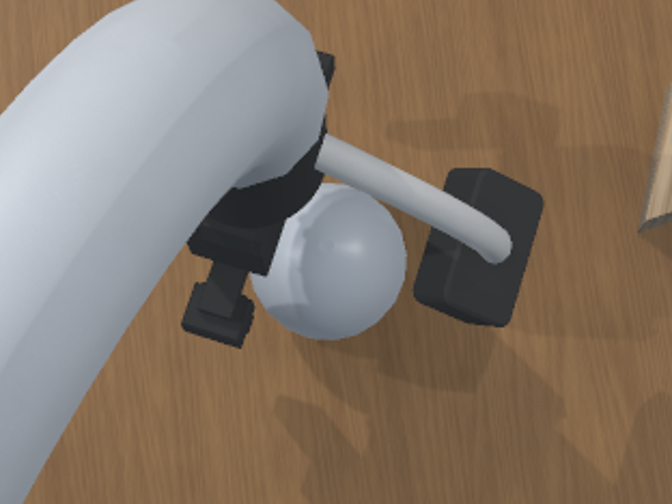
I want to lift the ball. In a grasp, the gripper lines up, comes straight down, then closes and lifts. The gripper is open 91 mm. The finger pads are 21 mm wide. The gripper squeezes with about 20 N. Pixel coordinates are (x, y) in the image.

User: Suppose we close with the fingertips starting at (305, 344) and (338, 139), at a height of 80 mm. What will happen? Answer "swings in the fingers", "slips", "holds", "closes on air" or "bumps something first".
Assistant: closes on air
